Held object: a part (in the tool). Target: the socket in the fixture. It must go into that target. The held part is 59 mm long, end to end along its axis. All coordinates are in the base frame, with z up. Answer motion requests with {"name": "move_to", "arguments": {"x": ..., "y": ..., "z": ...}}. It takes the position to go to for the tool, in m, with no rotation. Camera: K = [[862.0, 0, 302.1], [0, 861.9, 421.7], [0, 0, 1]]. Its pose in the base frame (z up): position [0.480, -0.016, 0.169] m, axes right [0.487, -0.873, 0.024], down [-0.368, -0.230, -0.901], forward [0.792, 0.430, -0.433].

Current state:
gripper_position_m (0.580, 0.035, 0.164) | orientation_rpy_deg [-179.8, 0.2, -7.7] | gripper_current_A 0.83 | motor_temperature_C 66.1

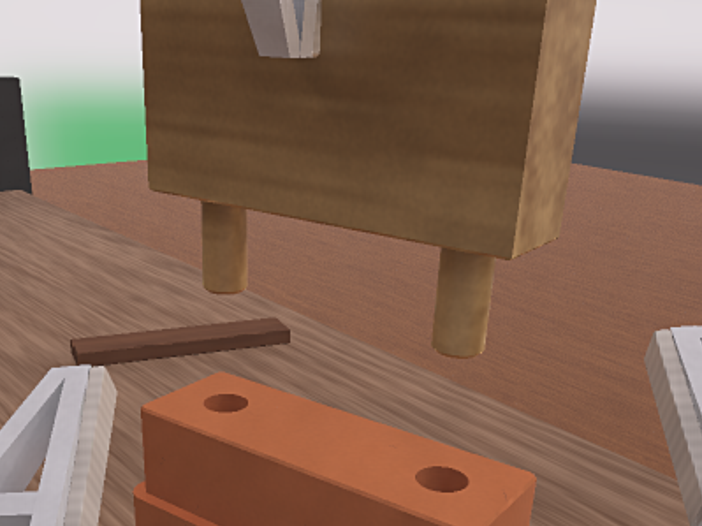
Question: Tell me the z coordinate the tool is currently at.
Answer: 0.164 m
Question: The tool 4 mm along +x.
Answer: {"name": "move_to", "arguments": {"x": 0.584, "y": 0.035, "z": 0.164}}
